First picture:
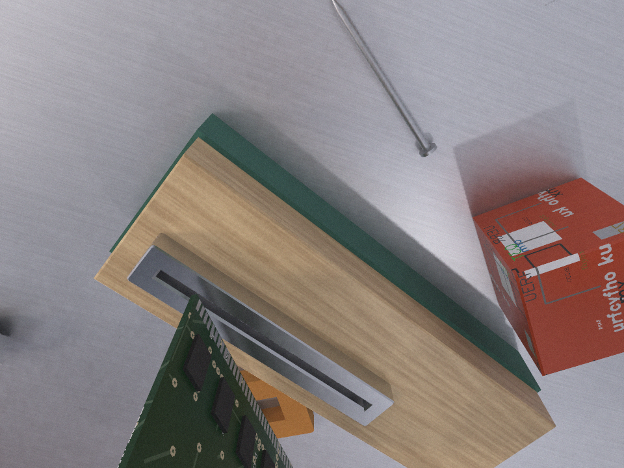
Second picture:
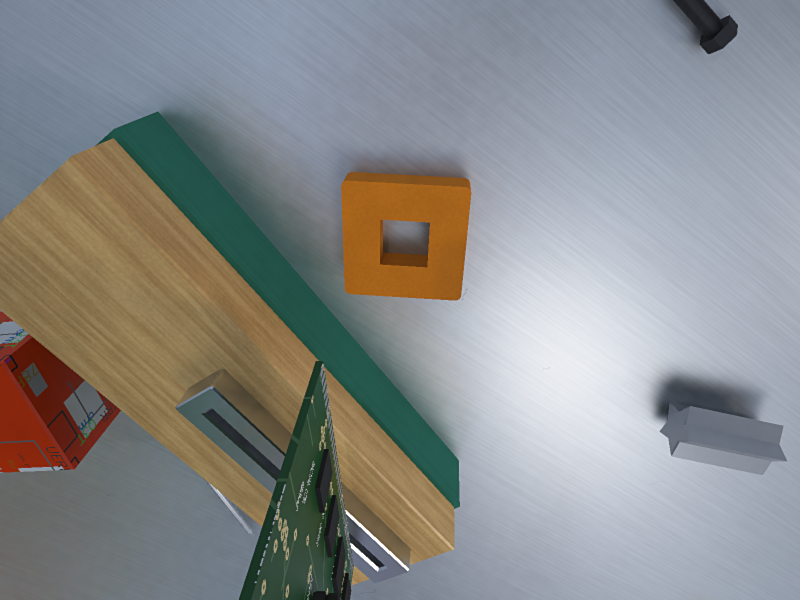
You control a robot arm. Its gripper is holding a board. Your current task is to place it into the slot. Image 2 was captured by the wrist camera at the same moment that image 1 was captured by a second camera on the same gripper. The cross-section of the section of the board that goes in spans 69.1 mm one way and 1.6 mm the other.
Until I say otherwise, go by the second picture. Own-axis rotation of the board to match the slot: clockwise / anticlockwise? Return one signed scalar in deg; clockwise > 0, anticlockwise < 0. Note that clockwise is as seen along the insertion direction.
-32
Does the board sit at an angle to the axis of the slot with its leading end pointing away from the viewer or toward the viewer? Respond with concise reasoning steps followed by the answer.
If it were straight, the board would be seen about 50° from end-on
It's seen about 48° from end-on
Its rear end leans 50 - 48 = 2° toward the viewer, so its leading end points away from the viewer
Answer: away
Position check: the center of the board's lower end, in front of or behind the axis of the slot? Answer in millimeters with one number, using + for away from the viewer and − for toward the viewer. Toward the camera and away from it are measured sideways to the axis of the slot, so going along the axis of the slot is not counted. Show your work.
The second picture: leading end at (337, 476), slot at (303, 498)
The first picture: leading end at (248, 391), slot at (270, 346)
Let g be the gap along the axis, d the offset away from the second picture's camera, and s the offset to the right in the second picture
s ≈ 6.8 mm
In the second picture it looks -6.7 mm out along the axis: 0.8 g + 0.6 d - 0.02 s = -6.7
In the first picture it looks 12.6 mm out along the axis: 0.65 g - 0.75 d + 0.12 s = 12.6
Solving: g = 2.2 mm, d = -13.8 mm
Answer: -13.8
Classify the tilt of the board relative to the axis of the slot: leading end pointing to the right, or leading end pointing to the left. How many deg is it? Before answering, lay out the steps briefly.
Leading end at (337, 476)
20 mm back along its center line: (323, 549)
If it were straight, that would be at (320, 551)
The difference has a component of 2.4 px to the right
At about 4.73 px/mm, that's 2.4 / 4.73 = 0.5 mm
Its rear end leans asin(0.5 / 20) = 1° that way, so its leading end points to the left
Answer: left, 1°
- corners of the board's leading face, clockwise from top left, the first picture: (193, 299), (199, 297), (291, 464), (286, 464)
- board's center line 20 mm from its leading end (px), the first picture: (235, 456)
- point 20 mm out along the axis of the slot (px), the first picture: (263, 404)
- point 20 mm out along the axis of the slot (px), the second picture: (282, 571)
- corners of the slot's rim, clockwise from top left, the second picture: (206, 416), (213, 412), (383, 566), (377, 568)
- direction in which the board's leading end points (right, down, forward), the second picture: [0.03, -0.48, 0.88]
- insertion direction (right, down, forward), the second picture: [0.06, -0.51, 0.86]
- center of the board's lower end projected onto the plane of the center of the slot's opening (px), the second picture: (338, 469)
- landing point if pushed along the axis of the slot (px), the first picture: (249, 385)
